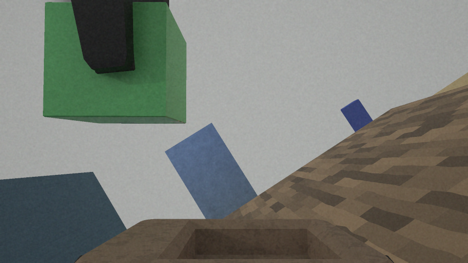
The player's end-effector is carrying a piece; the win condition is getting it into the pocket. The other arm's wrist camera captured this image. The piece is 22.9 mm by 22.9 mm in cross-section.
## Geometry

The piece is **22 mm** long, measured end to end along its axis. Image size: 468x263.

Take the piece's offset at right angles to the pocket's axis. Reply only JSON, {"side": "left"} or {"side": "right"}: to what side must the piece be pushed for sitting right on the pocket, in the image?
{"side": "right"}
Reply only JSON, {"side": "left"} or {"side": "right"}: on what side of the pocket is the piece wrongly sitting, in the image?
{"side": "left"}
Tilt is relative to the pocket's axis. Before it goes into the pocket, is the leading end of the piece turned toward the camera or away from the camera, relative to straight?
away
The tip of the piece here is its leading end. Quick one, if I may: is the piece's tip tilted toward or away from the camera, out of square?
Away
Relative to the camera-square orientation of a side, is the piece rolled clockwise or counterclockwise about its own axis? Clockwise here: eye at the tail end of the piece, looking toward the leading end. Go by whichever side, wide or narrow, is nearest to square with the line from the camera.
Clockwise
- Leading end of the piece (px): (127, 120)
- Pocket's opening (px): (255, 234)
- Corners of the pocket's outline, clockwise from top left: (195, 221), (306, 221), (352, 255), (171, 255)
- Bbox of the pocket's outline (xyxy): [171, 221, 352, 255]
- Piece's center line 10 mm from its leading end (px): (127, 76)
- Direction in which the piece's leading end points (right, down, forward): [0.00, 1.00, -0.03]
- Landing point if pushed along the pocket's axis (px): (121, 236)
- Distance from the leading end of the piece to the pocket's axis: 28.9 mm
